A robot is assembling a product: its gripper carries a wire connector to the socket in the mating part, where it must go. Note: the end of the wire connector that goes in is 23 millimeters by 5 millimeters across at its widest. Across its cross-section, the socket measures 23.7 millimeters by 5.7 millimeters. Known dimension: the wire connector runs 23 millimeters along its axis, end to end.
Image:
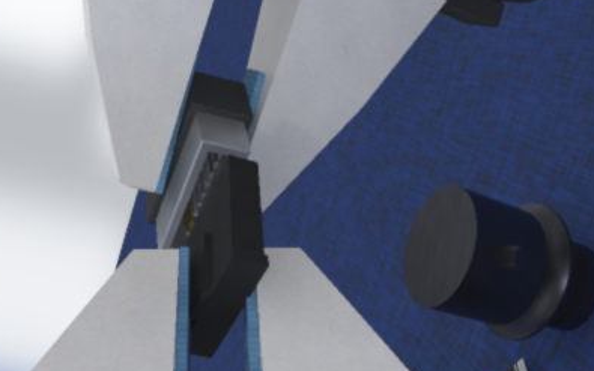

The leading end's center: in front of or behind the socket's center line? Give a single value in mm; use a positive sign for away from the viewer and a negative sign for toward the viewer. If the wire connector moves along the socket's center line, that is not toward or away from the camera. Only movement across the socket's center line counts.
-7.9
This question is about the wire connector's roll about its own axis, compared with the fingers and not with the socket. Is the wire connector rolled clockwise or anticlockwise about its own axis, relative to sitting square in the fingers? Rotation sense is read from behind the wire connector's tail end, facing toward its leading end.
Clockwise
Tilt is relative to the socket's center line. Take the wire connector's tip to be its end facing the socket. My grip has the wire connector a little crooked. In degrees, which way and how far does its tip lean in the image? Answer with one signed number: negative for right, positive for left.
-6°
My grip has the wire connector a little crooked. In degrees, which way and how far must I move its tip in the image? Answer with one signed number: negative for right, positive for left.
6°
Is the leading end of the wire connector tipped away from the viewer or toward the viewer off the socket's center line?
Toward
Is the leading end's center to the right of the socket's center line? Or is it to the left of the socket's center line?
Right
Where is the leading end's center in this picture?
[219, 205]
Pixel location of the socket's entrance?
[202, 204]
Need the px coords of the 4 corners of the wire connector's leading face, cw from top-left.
[228, 153], [257, 161], [210, 250], [184, 244]
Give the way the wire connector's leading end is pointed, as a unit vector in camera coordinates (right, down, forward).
[-0.02, -0.79, 0.61]
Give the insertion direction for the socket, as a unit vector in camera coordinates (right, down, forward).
[-0.12, -0.72, 0.69]
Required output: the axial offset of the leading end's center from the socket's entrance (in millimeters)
10.8
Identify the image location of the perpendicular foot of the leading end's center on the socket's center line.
[207, 241]
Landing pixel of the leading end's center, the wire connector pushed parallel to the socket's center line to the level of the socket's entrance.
[213, 168]
